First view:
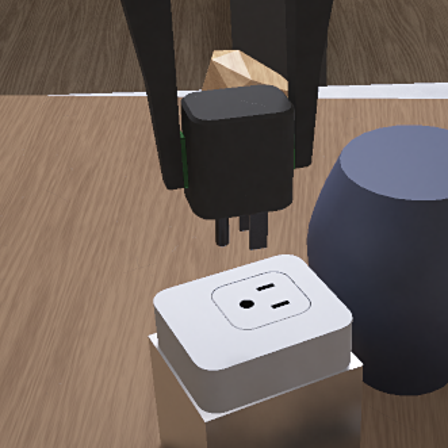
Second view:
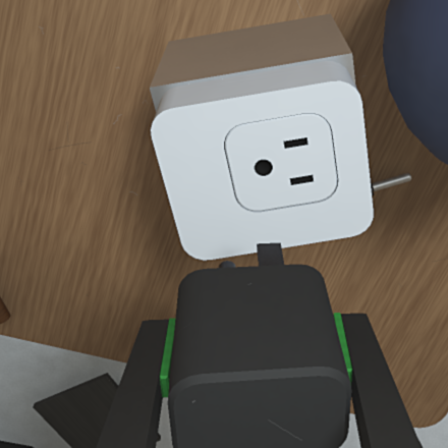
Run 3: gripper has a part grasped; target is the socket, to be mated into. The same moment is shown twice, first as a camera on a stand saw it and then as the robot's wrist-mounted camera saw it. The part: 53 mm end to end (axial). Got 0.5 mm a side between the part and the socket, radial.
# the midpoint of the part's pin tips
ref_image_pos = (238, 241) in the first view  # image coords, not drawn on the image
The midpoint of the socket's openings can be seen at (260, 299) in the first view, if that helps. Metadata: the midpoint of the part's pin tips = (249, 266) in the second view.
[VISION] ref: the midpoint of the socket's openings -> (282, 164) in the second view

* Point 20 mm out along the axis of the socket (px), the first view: (259, 256)
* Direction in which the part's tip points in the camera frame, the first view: [-0.04, 0.84, 0.55]
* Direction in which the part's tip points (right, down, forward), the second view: [-0.10, -0.47, 0.88]
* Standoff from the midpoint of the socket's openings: 37 mm
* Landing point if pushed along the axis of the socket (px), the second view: (248, 200)
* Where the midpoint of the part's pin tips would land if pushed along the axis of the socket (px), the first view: (242, 324)
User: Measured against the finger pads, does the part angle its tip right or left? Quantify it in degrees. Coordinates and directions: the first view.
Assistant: 2 degrees left
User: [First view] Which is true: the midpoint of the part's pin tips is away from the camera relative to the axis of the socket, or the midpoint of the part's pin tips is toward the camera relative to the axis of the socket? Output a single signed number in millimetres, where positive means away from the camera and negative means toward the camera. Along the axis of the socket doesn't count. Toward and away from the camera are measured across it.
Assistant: -14
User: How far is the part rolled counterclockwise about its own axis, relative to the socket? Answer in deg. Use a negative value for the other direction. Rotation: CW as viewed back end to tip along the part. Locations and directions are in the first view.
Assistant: -9
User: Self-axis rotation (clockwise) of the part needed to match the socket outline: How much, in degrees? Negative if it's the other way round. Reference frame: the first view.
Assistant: -9
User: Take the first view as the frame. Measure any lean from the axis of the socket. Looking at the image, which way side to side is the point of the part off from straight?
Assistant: Left
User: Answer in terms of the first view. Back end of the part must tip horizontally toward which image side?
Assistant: Left
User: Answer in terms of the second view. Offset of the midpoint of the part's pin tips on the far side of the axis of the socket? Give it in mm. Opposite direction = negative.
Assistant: 12
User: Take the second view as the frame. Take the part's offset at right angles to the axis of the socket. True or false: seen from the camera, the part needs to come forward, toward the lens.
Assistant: True
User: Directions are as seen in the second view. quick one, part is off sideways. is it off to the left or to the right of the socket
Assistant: to the left
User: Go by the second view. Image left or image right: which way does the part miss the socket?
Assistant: Image left
